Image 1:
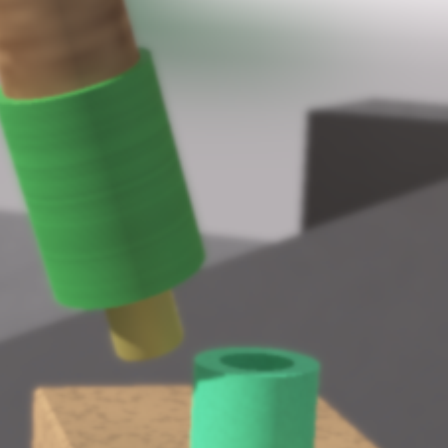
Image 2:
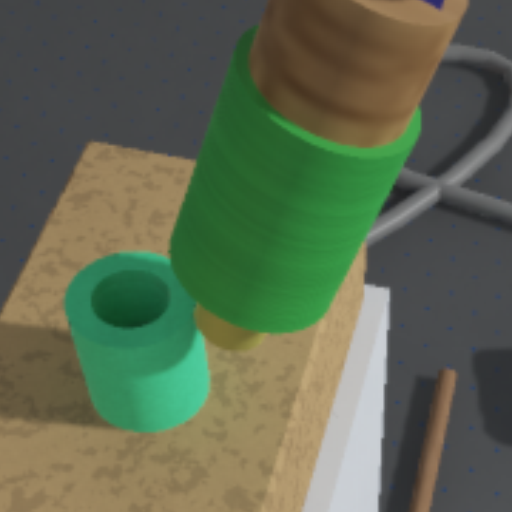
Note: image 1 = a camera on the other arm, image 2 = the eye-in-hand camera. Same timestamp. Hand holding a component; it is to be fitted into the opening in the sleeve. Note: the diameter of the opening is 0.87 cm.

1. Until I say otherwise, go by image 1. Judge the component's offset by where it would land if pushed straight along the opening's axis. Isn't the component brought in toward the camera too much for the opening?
Yes

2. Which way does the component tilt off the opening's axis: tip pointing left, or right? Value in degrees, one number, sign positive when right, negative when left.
17

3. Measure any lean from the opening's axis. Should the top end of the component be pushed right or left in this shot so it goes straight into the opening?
Right.

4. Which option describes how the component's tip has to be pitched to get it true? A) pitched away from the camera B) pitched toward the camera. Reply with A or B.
B

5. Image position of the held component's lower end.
(150, 345)

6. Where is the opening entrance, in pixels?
(256, 361)

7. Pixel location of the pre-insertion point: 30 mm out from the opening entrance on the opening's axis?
(270, 98)

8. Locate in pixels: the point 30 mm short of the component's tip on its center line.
(78, 96)

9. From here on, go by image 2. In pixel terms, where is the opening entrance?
(130, 298)

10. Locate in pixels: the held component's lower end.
(229, 324)

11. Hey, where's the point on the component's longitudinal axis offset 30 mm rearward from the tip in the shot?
(321, 109)

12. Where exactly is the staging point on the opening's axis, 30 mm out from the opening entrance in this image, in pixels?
(80, 73)

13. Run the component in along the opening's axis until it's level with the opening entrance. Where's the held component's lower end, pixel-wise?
(230, 333)

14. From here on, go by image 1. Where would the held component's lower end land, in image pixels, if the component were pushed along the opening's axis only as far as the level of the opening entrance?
(150, 358)

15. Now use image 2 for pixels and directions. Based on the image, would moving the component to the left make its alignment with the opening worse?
No

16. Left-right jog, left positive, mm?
10.0 mm
